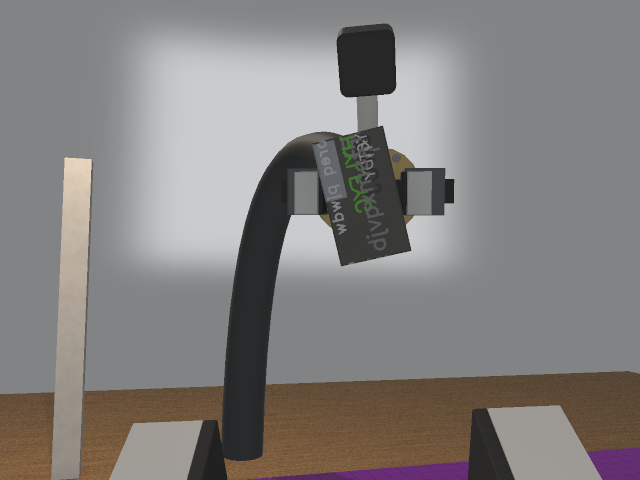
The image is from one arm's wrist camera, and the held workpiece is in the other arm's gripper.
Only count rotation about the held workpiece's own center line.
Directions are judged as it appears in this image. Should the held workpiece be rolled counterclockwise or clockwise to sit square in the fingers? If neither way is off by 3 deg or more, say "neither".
clockwise

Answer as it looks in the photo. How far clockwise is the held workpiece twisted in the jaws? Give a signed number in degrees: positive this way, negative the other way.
-13

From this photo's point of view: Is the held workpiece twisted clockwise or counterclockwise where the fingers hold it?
counterclockwise
